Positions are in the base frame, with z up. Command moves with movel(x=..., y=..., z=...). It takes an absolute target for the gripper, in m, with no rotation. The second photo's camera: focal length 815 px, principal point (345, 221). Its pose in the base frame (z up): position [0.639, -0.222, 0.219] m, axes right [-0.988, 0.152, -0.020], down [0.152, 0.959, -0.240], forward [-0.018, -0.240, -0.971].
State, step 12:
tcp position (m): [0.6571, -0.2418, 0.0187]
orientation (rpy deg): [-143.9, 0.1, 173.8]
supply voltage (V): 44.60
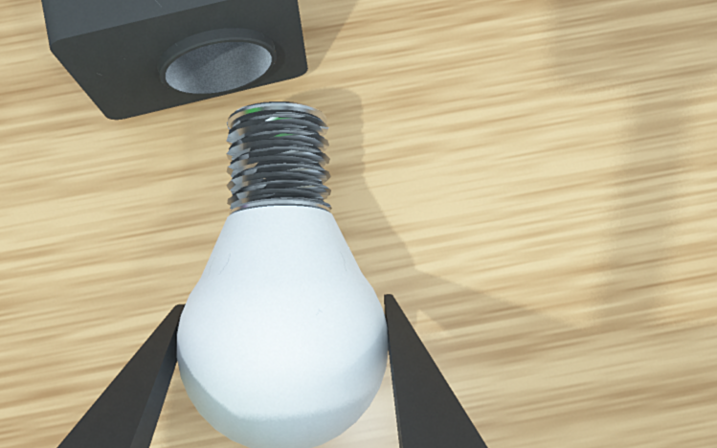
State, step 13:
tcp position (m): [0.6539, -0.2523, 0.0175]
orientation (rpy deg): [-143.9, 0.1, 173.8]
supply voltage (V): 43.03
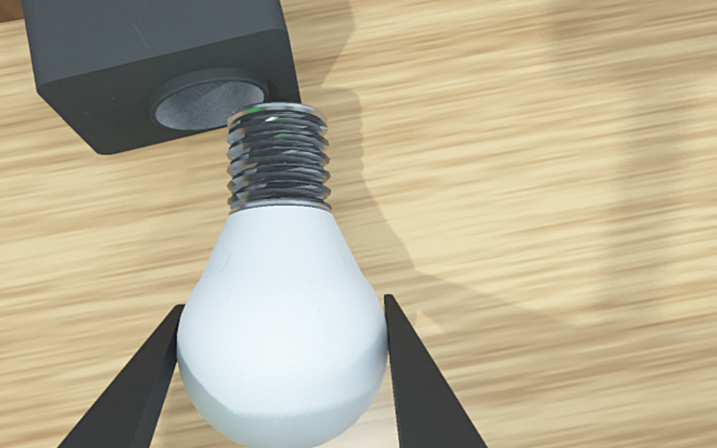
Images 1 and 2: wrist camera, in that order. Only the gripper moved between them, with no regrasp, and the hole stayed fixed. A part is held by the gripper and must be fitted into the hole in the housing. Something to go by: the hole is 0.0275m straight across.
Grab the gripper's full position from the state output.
[0.6539, -0.2523, 0.0175]

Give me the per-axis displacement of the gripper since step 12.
[-0.0032, -0.0105, -0.0012]
